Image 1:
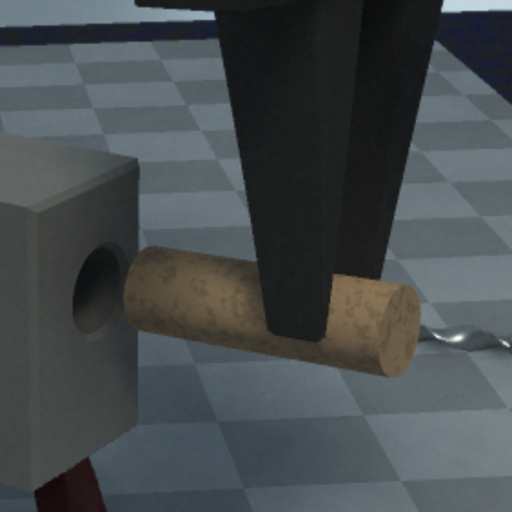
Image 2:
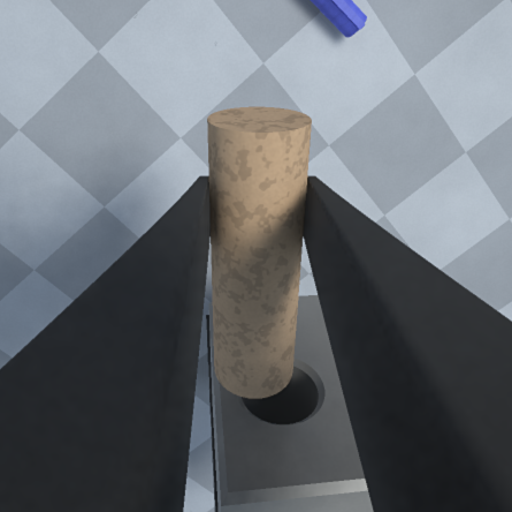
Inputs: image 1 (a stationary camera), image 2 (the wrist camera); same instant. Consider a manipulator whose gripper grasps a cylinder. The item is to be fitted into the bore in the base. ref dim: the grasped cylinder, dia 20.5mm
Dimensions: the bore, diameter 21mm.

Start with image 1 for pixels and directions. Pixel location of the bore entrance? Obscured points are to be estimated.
[101, 291]
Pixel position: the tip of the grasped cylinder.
[147, 288]
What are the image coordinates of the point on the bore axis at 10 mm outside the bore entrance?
[136, 300]
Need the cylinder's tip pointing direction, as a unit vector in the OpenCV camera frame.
[-0.80, -0.16, 0.58]
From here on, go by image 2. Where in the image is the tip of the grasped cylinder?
[253, 365]
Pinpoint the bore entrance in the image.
[279, 386]
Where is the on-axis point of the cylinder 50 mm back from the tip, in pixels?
[257, 188]
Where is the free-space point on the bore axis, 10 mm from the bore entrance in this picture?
[280, 357]
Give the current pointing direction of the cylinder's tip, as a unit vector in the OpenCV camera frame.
[0.00, 0.91, 0.41]
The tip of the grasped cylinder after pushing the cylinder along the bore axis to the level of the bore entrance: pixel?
[253, 389]
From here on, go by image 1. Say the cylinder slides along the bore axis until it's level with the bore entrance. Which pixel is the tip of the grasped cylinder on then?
[118, 281]
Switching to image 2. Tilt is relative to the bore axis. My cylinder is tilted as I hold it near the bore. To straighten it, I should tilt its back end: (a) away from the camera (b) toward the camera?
a
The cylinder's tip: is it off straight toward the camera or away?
Away, by 3°.
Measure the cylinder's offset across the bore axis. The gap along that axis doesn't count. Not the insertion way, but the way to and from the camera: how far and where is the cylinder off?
1.6 mm too close to the camera
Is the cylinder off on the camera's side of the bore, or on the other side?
the camera's side
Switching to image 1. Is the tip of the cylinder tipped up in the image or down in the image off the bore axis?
down
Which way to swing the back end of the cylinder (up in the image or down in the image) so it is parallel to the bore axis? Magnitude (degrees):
down, 3°
